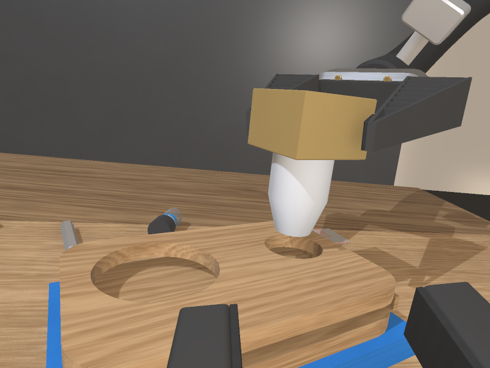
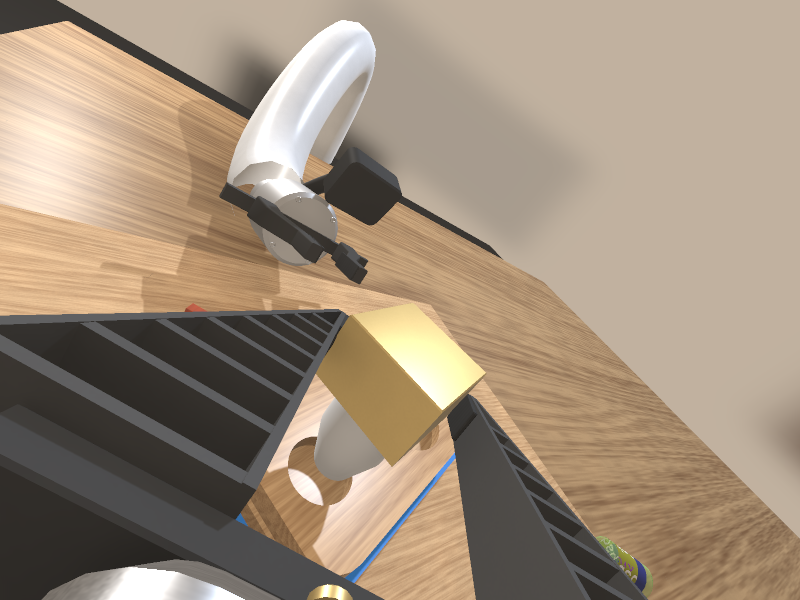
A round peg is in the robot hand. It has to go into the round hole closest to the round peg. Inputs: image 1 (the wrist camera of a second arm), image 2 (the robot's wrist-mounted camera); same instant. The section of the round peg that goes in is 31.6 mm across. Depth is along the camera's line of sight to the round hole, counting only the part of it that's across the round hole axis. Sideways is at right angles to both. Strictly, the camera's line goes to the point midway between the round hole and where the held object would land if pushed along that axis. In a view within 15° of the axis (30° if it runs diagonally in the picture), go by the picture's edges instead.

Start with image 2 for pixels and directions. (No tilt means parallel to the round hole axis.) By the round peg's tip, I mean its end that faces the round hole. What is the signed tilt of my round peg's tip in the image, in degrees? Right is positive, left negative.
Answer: 2°
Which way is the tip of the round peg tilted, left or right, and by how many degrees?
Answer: Right, 2 degrees
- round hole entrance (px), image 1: (293, 245)
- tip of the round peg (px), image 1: (292, 229)
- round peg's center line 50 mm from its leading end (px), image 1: (305, 138)
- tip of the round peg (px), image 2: (334, 459)
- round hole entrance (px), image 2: (321, 468)
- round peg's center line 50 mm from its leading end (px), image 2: (393, 385)
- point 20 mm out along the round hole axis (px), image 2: (343, 443)
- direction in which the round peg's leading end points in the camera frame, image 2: [-0.53, 0.75, 0.40]
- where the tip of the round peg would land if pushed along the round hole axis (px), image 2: (324, 470)
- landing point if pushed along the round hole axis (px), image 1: (290, 245)
